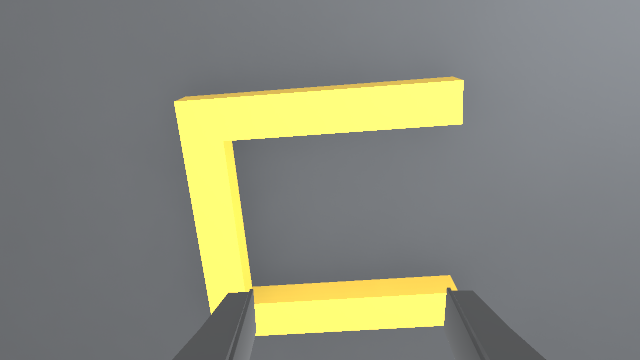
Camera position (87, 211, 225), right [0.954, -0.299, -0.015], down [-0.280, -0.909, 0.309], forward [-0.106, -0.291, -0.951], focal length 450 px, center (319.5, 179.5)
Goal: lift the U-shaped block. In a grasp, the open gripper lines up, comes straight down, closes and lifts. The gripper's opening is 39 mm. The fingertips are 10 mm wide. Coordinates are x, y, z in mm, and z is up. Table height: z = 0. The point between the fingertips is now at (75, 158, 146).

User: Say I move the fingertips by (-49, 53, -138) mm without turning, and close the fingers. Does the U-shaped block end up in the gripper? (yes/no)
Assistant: no

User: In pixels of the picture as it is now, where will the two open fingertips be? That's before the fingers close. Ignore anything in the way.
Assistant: (164, 75) and (246, 73)
